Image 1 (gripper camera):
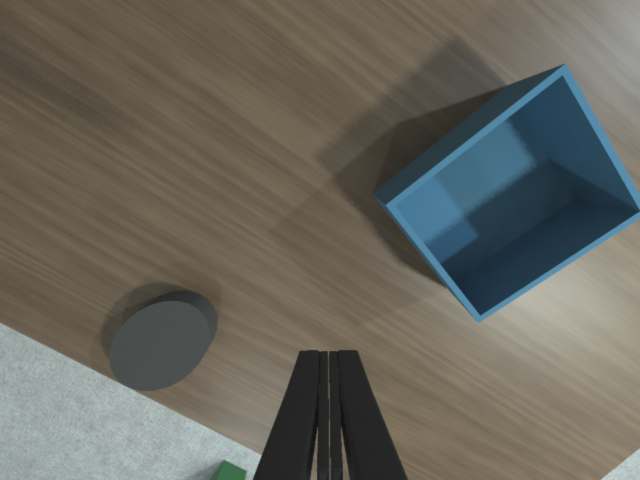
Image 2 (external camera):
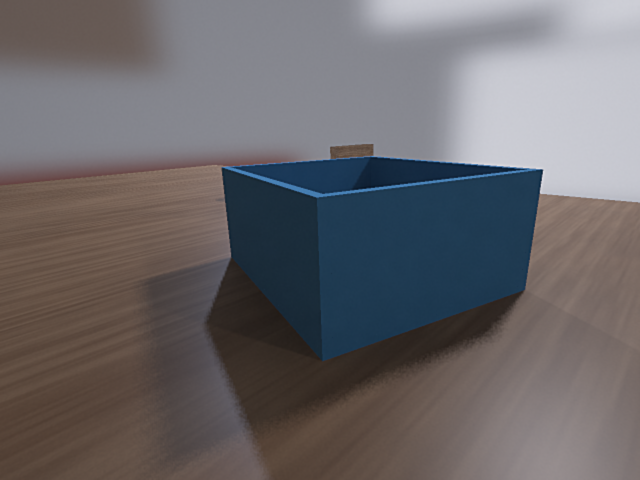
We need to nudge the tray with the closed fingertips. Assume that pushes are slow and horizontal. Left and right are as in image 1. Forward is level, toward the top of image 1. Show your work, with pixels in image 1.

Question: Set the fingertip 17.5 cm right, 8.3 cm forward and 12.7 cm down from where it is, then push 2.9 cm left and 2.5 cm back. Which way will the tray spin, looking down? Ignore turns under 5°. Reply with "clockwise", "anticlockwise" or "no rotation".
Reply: Center of mass: (488, 200)
Path: (609, 119) to (553, 160)
The line of the push goes through the center of mass.
That leaves almost no lever to turn it.
Answer: no rotation
